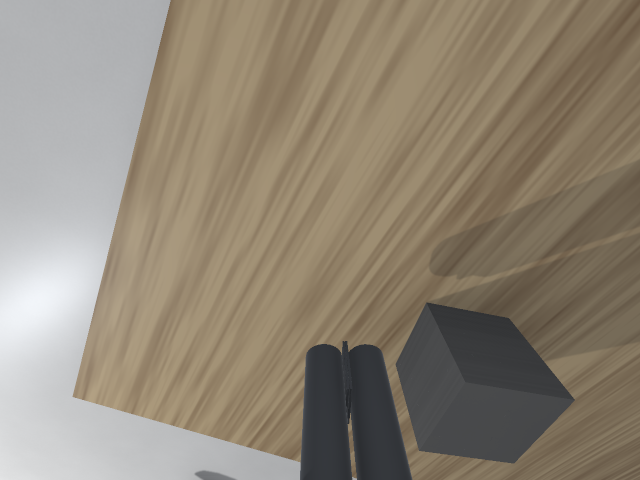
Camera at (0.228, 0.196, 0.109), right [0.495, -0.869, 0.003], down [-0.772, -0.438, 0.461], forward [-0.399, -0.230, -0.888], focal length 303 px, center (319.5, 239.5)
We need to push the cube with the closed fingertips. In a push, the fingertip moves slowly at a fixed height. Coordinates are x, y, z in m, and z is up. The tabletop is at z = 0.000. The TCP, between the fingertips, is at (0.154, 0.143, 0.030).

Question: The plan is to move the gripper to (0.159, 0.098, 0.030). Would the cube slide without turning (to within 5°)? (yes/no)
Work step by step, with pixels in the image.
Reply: The push goes from (343, 358) to (447, 389).
In the image, it goes mostly right.
The center of mass is at (467, 378). Projected to the push's height, it's at (477, 397).
The push's line passes through the center of mass.
Pushing right, through the center of mass, slides it with almost no turn.
Answer: yes

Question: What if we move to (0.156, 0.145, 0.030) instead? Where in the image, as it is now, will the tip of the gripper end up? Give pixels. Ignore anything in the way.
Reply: (343, 352)

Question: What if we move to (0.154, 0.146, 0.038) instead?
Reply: (339, 373)
